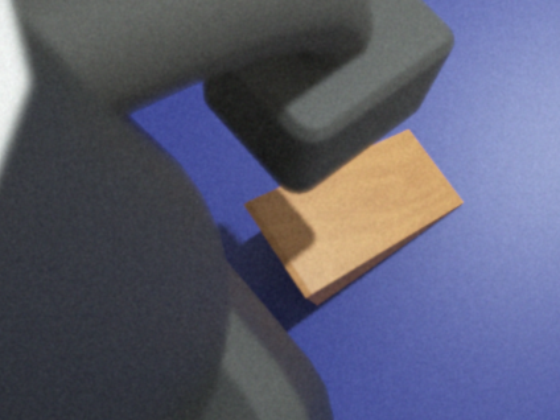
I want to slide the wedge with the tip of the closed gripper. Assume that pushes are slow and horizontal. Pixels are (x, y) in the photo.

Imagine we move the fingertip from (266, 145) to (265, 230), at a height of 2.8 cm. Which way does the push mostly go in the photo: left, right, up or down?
down

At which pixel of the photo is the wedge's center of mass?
(342, 223)

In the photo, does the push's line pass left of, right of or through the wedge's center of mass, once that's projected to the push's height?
Left of it

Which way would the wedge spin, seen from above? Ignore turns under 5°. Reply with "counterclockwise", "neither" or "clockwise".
counterclockwise
